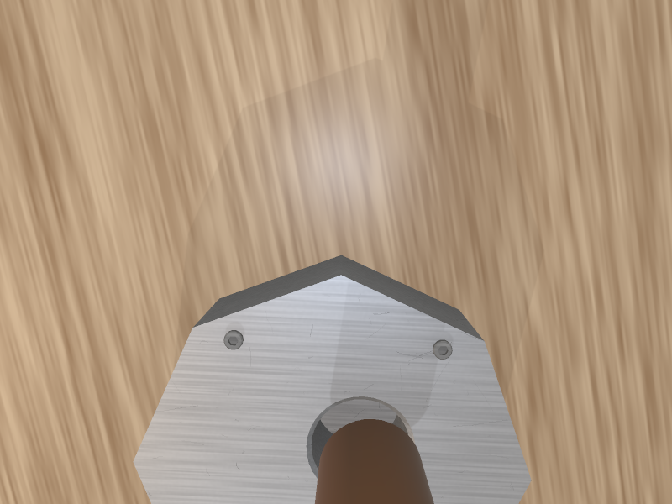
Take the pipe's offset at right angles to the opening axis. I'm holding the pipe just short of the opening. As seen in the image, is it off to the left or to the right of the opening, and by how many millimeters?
To the right, 2 mm
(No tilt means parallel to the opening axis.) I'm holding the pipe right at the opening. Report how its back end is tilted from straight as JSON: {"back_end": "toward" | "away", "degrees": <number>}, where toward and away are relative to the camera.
{"back_end": "toward", "degrees": 4}
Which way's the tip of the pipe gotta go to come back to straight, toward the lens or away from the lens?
Toward
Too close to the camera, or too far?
Too far.
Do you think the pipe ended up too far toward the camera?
No
